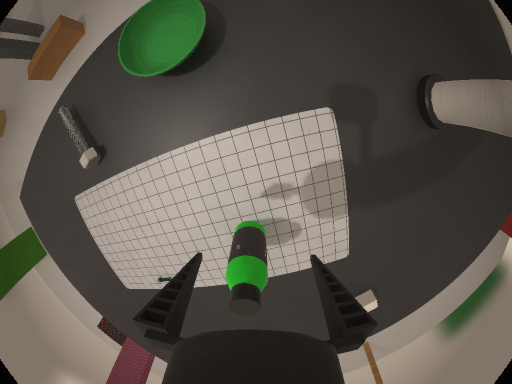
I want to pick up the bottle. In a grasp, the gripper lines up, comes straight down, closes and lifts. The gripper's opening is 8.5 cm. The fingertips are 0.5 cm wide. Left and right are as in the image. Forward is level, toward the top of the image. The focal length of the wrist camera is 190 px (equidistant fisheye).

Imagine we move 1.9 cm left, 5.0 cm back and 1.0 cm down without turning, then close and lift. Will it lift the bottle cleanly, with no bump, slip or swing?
Yes.
